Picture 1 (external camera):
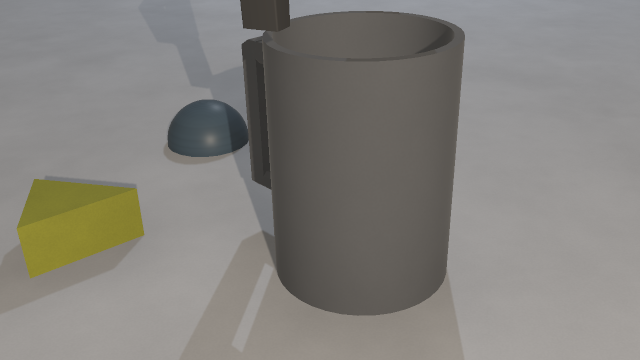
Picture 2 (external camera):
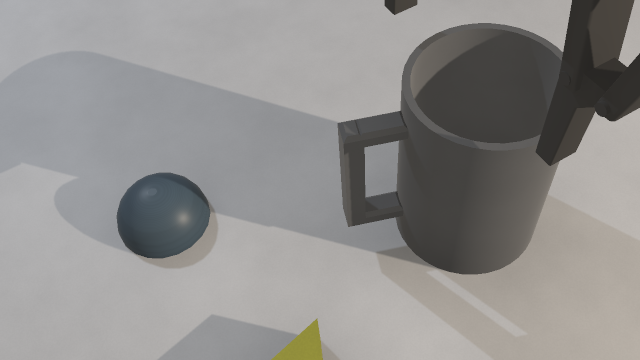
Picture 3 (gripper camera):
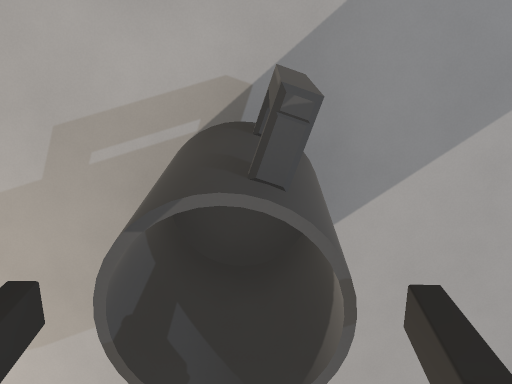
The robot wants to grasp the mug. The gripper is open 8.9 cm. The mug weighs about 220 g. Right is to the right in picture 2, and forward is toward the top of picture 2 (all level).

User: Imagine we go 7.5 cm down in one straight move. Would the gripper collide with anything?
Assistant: No
